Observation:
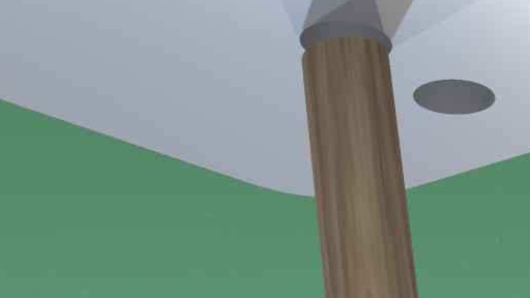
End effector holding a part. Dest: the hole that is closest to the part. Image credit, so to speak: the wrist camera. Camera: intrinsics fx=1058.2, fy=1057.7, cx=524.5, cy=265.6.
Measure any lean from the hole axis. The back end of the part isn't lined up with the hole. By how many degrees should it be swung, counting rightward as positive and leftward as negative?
-8°
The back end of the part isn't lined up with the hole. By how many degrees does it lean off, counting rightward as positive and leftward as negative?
+8°
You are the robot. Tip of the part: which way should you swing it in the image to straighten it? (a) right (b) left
a
